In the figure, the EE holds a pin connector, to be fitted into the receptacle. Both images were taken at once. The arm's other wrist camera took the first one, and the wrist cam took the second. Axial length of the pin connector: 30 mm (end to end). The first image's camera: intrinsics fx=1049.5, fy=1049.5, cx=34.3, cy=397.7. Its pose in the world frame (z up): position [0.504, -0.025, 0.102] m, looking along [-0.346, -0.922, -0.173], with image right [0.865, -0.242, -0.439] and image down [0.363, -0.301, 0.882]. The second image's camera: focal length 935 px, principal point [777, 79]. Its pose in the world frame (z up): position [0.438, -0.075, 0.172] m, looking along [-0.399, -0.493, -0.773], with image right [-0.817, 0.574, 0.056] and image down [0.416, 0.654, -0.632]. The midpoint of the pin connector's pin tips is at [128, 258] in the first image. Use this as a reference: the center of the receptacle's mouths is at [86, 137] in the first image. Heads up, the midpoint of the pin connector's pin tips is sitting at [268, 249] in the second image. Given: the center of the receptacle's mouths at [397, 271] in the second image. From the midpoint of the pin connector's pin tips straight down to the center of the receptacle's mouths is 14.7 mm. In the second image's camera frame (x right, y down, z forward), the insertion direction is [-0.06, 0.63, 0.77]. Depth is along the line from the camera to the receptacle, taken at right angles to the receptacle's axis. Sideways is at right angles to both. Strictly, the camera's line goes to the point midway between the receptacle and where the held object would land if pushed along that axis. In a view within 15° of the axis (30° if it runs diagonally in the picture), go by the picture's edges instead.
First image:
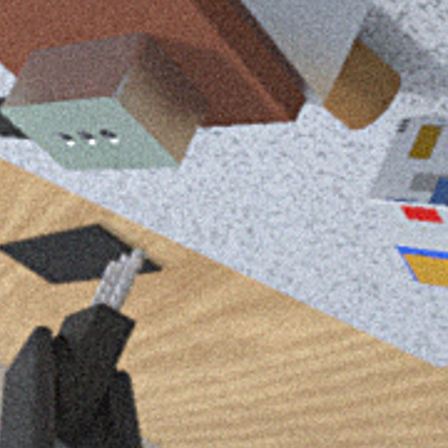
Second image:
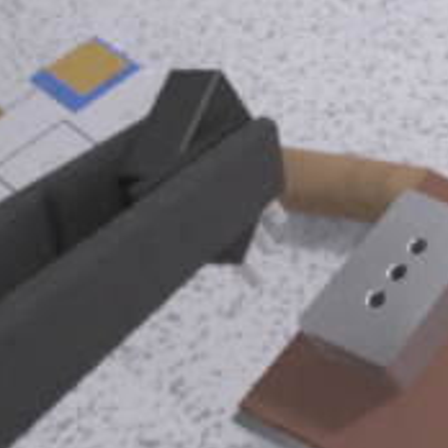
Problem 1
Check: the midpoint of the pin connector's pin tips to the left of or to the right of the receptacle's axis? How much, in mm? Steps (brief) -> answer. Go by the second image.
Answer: Tip at [268, 249], receptacle at [397, 271]
Gap along the axis ≈ 14.7 mm
Pushed straight in, it lands at [303, 296]
Its miss has a component of 91.7 px to the left
Scale that way ≈ 7.18 px/mm
Offset = 91.7 / 7.18 = 12.8 mm
So: left, 12.8 mm
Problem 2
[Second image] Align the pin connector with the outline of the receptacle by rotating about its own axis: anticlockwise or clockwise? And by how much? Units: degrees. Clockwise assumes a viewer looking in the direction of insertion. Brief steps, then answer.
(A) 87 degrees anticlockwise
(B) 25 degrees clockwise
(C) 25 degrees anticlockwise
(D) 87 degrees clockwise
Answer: Across its tip, its midline runs from [262, 249] to [275, 249]
Matched to the receptacle, that would run from [263, 247] to [274, 251]
So it's rolled about 25° anticlockwise
So: B
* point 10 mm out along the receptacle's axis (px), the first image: [58, 193]
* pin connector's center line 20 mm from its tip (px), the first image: [71, 378]
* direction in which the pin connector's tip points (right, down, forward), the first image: [0.42, -0.89, 0.16]
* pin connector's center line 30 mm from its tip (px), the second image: [170, 121]
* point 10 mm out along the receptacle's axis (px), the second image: [379, 240]
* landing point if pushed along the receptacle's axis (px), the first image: [169, 174]
